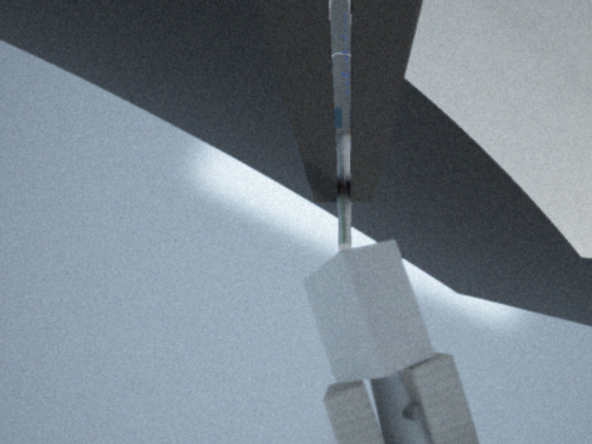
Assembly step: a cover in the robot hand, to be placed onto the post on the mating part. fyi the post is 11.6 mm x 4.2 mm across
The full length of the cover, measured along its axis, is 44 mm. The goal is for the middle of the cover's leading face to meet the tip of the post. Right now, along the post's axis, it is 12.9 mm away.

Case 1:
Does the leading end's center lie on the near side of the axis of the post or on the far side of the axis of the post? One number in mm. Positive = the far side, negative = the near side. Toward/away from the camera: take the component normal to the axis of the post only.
-46.6
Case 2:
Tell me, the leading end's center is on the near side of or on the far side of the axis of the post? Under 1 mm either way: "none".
Near side
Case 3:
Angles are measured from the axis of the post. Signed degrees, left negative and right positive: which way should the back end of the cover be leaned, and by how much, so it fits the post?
-18°
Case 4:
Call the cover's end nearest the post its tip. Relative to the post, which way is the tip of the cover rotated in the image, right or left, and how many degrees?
Left, 18 degrees
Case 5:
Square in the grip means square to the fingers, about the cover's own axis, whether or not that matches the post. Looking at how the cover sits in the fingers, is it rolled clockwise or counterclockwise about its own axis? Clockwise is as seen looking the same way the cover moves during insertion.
Clockwise
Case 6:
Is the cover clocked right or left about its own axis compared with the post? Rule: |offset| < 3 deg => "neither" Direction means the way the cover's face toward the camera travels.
Right
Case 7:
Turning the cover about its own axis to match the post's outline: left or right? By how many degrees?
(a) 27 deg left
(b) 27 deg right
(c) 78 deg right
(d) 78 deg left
a
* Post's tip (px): (344, 248)
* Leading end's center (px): (345, 261)
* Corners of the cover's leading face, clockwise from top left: (301, 281), (339, 250), (396, 238), (350, 269)
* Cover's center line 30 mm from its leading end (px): (394, 407)
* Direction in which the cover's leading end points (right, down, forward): [-0.31, -0.94, 0.12]
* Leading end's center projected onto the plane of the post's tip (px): (344, 198)
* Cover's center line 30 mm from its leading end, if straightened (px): (346, 415)
